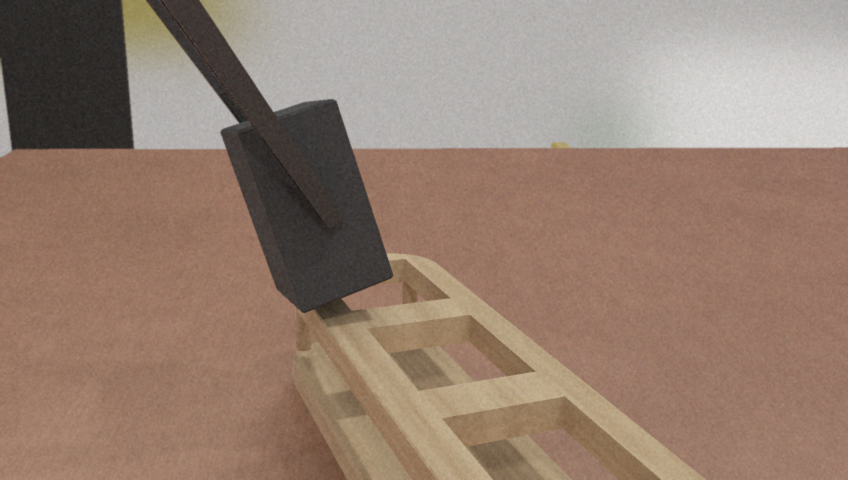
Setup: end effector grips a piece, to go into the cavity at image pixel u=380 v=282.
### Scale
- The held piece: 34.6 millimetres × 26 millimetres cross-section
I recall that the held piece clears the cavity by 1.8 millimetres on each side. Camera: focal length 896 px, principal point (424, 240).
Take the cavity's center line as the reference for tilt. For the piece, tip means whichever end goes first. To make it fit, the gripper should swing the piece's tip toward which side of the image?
Left
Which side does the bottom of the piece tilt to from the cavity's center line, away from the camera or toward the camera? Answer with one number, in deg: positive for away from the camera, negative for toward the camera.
-5
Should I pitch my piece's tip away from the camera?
Yes.
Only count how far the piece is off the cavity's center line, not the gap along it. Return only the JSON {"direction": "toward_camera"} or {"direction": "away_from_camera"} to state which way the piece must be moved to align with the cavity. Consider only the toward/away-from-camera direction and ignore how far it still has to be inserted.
{"direction": "away_from_camera"}
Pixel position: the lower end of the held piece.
(332, 285)
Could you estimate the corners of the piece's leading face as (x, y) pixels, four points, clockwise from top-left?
(280, 290), (357, 260), (391, 278), (304, 313)
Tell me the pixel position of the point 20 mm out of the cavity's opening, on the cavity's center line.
(380, 218)
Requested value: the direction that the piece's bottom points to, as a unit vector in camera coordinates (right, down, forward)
[0.29, 0.93, 0.23]
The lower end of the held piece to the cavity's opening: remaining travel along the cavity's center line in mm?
6.1 mm
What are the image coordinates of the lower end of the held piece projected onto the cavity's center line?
(380, 263)
